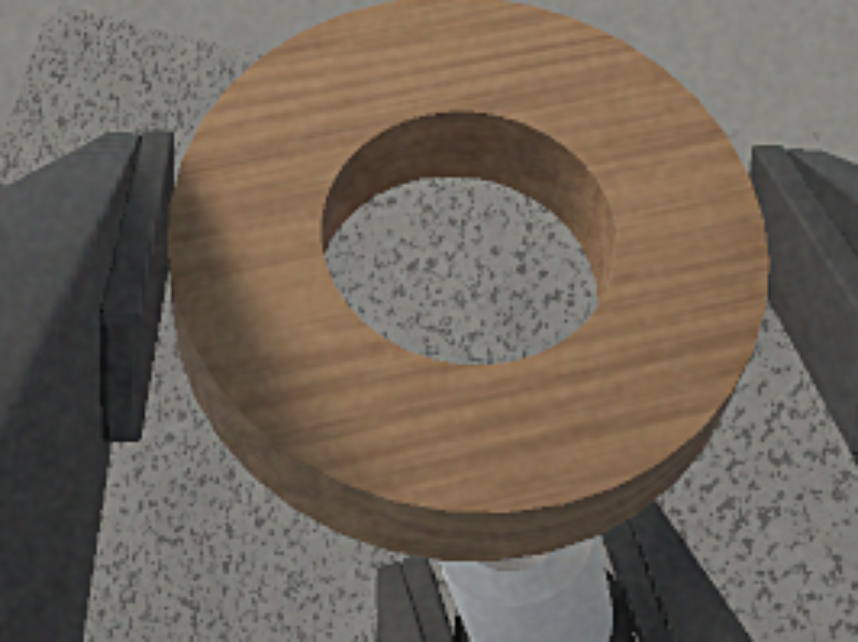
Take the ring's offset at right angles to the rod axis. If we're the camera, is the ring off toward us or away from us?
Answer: away from us
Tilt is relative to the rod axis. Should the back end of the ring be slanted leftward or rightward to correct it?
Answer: It should be slanted leftward.
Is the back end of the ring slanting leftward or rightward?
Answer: It slants rightward.
